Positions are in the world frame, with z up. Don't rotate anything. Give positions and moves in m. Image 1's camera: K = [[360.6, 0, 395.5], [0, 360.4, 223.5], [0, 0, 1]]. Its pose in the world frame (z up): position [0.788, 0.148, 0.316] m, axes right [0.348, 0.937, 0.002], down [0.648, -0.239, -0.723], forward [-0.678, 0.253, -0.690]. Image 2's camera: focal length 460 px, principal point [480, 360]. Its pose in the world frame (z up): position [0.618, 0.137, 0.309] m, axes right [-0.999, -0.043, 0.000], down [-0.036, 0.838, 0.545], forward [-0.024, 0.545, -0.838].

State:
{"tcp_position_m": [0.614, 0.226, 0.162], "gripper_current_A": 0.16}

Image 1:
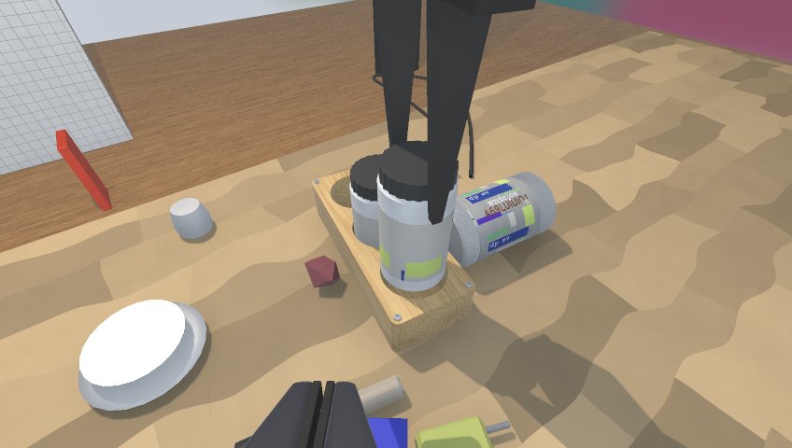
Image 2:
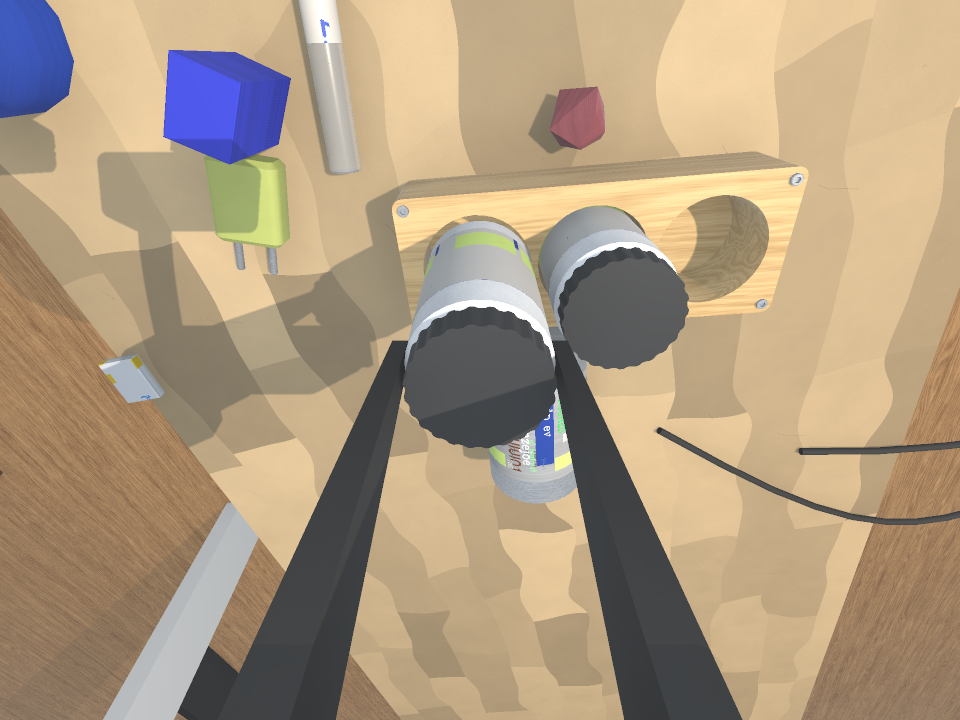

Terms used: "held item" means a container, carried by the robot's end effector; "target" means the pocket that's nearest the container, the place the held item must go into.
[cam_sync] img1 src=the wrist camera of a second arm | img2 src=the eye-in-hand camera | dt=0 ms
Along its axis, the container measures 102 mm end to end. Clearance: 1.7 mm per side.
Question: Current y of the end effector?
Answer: 0.226
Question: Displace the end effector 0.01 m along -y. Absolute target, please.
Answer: [0.614, 0.216, 0.162]
